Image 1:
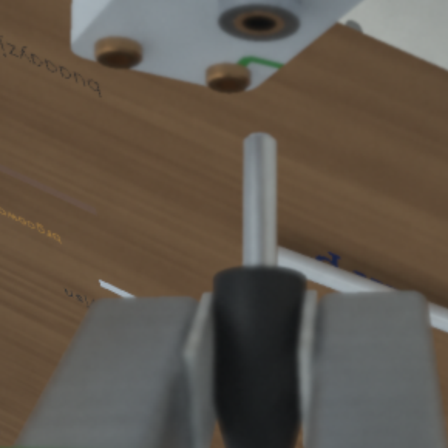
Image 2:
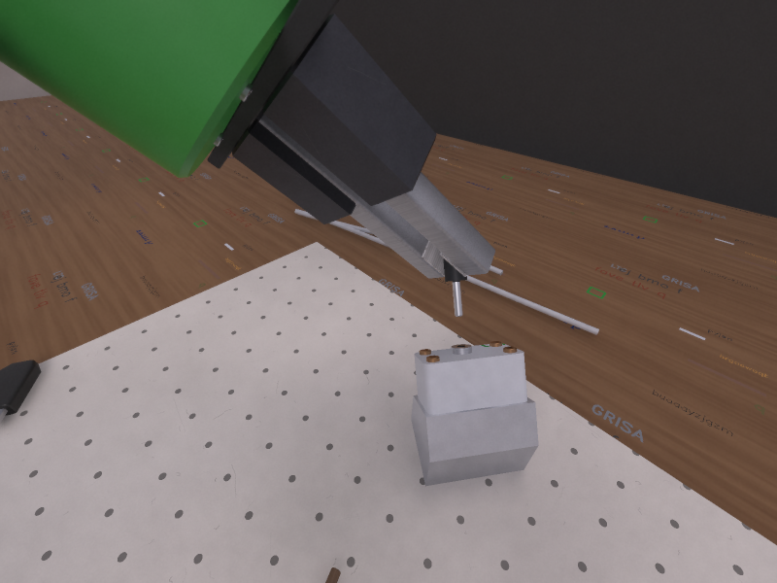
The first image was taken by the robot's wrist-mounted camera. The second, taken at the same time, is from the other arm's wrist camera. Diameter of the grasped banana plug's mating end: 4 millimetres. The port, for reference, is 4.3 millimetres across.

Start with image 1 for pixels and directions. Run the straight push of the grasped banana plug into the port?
Yes. It's lined up and straight, so push it straight in.
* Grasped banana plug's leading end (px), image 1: [260, 137]
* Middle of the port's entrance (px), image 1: [259, 23]
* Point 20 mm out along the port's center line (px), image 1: [260, 174]
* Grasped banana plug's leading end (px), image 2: [458, 316]
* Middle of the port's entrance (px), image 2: [461, 346]
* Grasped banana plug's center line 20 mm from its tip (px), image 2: [455, 276]
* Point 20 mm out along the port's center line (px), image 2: [458, 306]
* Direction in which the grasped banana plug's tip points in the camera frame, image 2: [0.09, 1.00, 0.04]
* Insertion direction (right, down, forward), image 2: [0.09, 1.00, 0.03]
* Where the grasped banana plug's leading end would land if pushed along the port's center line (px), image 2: [461, 346]
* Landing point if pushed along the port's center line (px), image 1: [259, 23]
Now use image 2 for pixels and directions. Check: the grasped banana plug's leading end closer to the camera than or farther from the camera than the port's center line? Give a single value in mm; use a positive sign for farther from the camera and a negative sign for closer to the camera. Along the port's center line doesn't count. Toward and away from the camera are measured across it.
0
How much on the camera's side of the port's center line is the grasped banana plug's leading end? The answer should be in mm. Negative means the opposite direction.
0
